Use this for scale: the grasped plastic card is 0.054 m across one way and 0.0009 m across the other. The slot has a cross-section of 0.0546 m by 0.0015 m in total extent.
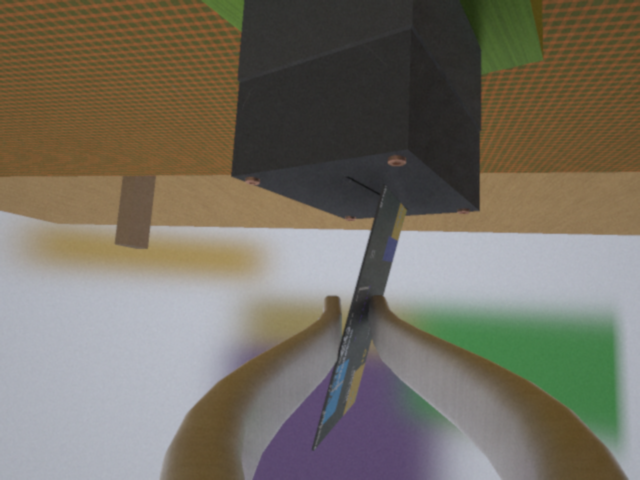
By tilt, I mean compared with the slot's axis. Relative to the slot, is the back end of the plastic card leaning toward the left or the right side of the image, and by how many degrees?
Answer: Toward the left side, 13 degrees

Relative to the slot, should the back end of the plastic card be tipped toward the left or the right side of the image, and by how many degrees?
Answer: Toward the right side, 13 degrees

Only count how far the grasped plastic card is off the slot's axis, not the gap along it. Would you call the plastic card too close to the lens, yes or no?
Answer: Yes

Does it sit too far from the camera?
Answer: No.

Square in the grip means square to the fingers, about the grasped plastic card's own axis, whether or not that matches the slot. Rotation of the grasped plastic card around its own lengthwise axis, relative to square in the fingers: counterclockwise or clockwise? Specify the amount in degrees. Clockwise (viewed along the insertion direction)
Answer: 17 degrees counterclockwise

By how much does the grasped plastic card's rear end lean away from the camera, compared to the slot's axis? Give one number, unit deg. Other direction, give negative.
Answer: 6

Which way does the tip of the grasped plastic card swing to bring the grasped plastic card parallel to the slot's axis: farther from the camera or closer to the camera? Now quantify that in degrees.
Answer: 6 degrees farther

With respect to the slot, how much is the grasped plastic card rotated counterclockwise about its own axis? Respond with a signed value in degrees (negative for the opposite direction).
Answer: -15

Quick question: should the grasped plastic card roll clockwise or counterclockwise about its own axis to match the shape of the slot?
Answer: counterclockwise

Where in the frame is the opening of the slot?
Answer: (381, 195)

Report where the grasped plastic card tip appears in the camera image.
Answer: (396, 199)

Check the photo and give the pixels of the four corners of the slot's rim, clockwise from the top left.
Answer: (345, 177), (349, 176), (408, 208), (404, 209)

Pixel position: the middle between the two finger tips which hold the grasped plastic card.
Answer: (354, 311)

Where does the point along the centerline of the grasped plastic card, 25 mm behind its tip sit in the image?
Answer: (379, 264)

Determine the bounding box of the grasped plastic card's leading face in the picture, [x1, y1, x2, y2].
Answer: [383, 184, 406, 209]

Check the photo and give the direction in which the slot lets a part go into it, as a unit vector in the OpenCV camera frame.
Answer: [0.05, -0.99, 0.14]

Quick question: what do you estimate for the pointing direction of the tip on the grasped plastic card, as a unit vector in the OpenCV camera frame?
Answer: [0.26, -0.97, -0.01]

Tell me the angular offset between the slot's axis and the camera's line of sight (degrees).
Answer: 76

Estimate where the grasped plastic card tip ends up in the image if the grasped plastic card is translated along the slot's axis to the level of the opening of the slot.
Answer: (397, 190)

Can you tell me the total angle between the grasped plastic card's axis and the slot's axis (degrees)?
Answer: 15
